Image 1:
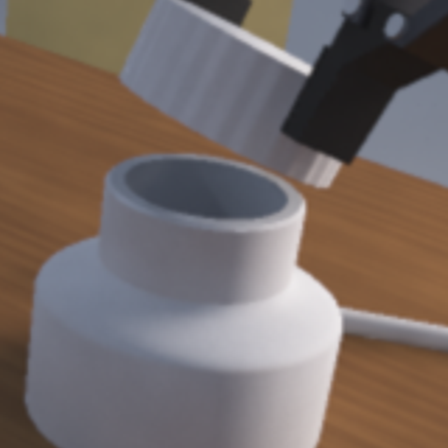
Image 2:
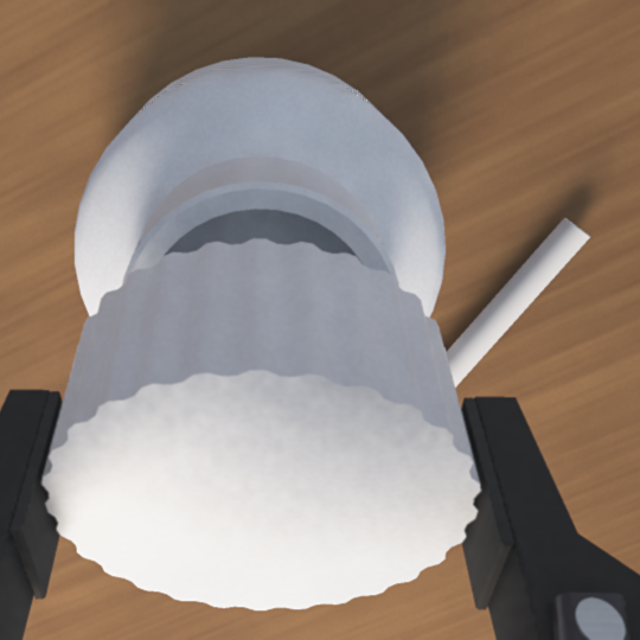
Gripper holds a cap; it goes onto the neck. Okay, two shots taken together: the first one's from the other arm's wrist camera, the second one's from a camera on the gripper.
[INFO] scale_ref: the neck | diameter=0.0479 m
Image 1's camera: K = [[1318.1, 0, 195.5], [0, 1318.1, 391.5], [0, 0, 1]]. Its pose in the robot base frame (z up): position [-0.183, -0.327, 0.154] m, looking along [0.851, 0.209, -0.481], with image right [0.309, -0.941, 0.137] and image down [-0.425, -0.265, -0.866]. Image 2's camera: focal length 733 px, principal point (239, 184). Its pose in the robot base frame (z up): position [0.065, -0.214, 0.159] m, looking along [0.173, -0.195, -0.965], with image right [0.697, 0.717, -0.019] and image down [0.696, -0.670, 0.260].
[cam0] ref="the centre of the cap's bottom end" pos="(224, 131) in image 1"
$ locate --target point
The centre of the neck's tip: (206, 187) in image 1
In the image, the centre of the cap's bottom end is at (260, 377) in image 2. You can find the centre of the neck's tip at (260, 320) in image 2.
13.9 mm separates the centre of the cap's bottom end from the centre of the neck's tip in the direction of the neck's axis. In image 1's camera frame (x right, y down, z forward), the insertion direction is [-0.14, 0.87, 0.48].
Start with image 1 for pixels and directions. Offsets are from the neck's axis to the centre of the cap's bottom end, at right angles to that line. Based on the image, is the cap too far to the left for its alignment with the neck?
No

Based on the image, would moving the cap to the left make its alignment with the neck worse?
No

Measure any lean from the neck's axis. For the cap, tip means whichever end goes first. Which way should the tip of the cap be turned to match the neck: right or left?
Right

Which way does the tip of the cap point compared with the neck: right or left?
Left

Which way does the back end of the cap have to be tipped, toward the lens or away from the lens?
Toward the lens

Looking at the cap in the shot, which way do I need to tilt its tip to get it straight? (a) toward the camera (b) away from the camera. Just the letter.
b

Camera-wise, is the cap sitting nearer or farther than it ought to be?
farther
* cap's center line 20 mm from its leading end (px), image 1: (265, 52)
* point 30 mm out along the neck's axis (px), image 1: (225, 62)
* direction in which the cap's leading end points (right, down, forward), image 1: [-0.45, 0.84, 0.29]
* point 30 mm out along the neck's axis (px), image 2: (261, 423)
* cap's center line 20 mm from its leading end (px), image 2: (259, 502)
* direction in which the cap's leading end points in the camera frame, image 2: [0.03, -0.59, 0.80]
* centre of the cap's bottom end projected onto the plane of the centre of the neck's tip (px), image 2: (259, 334)
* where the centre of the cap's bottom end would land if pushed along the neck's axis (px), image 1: (216, 187)
